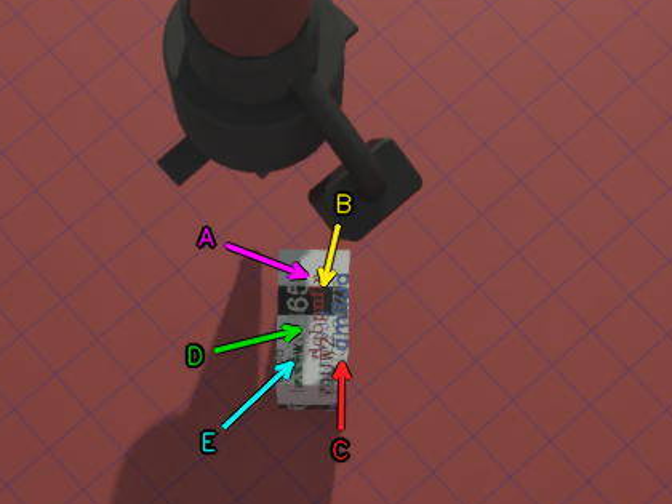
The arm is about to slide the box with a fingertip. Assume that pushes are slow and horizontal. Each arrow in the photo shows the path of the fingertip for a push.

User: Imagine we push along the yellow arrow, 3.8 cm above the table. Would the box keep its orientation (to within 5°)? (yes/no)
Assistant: yes

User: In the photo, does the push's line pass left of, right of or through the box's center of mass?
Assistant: Through it

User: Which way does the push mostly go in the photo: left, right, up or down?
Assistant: down

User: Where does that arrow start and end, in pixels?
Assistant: From (337, 226) to (323, 283)
